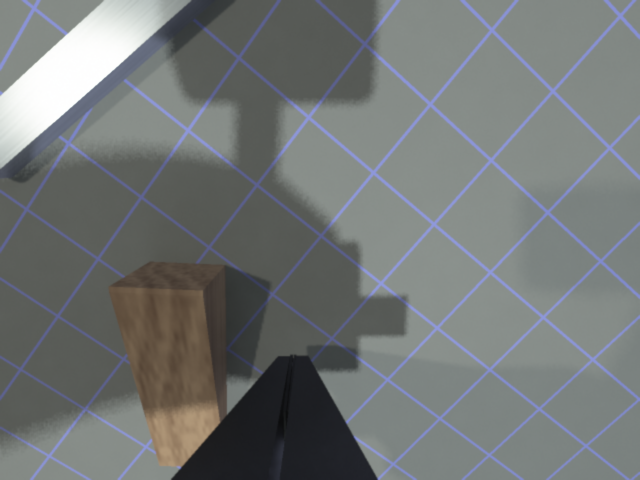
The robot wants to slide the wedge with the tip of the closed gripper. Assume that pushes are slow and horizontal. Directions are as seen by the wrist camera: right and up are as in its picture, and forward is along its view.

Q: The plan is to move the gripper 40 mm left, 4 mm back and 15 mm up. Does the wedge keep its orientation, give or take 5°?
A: No
